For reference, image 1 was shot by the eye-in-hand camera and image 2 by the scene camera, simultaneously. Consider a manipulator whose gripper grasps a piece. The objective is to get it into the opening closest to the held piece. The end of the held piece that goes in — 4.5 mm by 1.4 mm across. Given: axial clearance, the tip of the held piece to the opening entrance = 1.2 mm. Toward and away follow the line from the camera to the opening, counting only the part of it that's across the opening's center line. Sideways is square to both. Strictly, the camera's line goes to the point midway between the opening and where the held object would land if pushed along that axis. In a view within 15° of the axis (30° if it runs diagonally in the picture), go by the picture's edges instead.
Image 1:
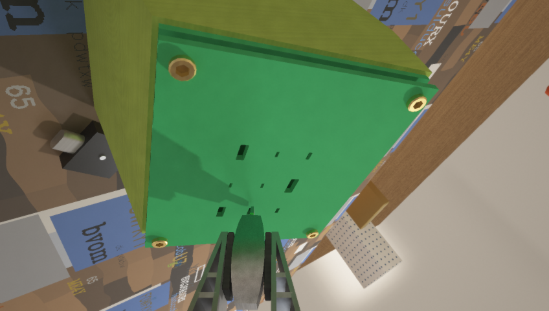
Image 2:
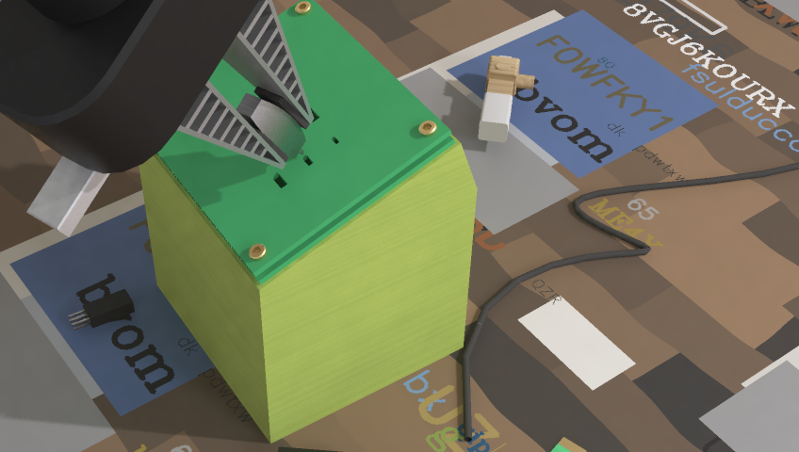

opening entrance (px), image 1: (250, 211)
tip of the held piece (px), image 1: (252, 208)
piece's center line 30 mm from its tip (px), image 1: (247, 286)
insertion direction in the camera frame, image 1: [-0.22, -0.74, 0.63]
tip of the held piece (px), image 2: (300, 152)
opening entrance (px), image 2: (307, 160)
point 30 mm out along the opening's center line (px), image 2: (279, 105)
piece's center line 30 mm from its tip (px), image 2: (257, 113)
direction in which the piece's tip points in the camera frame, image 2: [0.40, 0.38, 0.84]
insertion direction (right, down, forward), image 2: [0.25, 0.56, 0.79]
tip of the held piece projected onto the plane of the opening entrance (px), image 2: (301, 154)
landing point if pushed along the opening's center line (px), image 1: (252, 205)
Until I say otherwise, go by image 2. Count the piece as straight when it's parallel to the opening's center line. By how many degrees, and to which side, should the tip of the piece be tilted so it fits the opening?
12.3° to the left
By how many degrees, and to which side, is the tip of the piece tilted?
12.3° to the right
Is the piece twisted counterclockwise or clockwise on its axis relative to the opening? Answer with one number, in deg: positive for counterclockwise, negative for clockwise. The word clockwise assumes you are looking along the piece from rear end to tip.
18.6
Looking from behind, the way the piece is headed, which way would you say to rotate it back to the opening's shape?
Clockwise.
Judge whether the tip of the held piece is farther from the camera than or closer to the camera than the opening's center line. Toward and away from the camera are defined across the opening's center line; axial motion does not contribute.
farther
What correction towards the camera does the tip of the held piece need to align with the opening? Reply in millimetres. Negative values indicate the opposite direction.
3.8
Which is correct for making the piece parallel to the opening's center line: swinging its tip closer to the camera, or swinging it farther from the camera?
closer
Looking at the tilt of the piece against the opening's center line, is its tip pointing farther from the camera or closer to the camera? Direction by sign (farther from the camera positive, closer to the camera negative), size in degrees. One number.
5.6
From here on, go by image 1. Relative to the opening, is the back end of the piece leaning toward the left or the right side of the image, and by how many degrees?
Toward the left side, 13.4 degrees
